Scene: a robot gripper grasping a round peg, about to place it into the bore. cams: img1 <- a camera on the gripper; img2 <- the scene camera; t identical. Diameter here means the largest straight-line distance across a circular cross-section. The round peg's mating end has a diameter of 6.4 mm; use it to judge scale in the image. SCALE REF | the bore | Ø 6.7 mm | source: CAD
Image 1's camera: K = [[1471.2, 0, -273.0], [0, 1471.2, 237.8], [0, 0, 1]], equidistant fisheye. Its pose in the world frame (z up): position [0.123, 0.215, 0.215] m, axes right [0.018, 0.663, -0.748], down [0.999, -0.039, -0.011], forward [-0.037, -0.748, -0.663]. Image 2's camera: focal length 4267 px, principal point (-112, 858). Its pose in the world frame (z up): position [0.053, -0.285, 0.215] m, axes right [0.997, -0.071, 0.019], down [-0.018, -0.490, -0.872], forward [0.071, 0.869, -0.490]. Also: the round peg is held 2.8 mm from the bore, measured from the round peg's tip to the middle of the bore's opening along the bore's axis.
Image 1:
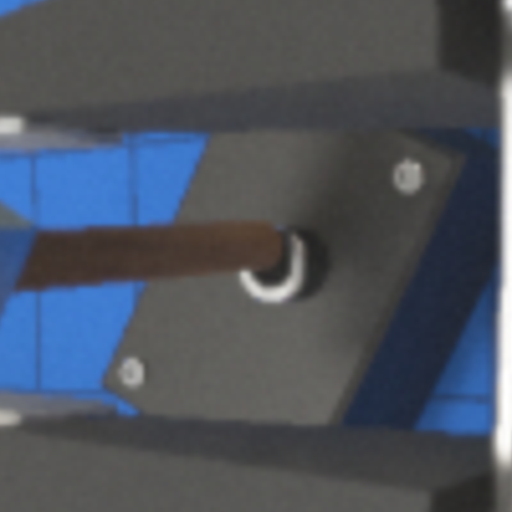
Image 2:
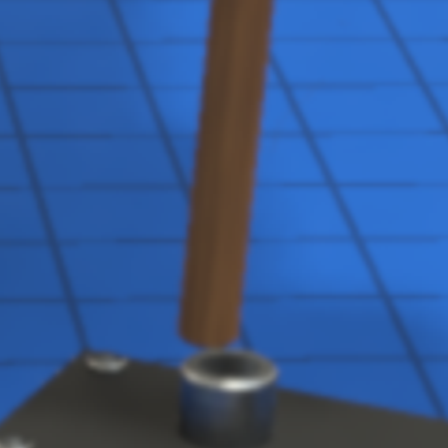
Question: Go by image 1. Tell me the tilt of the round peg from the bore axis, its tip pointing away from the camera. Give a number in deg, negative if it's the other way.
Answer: -1
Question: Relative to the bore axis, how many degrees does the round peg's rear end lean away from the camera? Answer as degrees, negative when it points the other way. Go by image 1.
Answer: +1
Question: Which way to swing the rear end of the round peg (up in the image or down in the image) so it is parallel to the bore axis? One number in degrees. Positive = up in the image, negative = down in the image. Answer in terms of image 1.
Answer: +2
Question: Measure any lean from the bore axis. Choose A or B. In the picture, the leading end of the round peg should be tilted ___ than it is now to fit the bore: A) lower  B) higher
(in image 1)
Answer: A
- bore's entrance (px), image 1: (270, 264)
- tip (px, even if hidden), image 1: (262, 244)
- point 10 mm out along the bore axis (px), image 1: (233, 264)
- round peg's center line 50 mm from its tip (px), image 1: (26, 260)
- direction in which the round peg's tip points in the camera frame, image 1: [0.76, -0.03, 0.65]
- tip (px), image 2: (206, 339)
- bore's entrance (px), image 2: (229, 365)
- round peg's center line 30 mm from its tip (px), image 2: (235, 64)
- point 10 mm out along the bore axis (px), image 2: (235, 275)
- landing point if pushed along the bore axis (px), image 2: (205, 364)
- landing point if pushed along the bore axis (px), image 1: (272, 244)
